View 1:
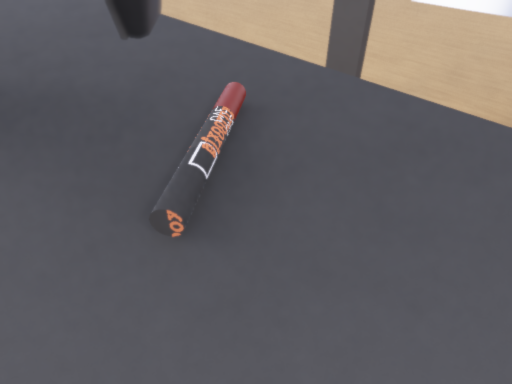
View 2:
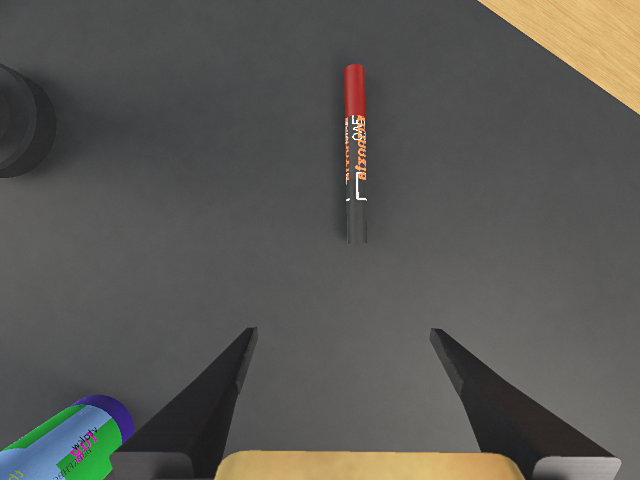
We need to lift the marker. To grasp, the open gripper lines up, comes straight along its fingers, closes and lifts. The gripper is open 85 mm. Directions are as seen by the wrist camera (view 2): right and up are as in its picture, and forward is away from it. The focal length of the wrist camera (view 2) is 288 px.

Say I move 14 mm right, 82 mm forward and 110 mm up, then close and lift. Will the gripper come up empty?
Yes.

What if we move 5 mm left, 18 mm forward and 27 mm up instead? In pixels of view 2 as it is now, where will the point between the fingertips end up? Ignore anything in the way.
(332, 274)

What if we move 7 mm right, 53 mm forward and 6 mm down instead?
(347, 316)
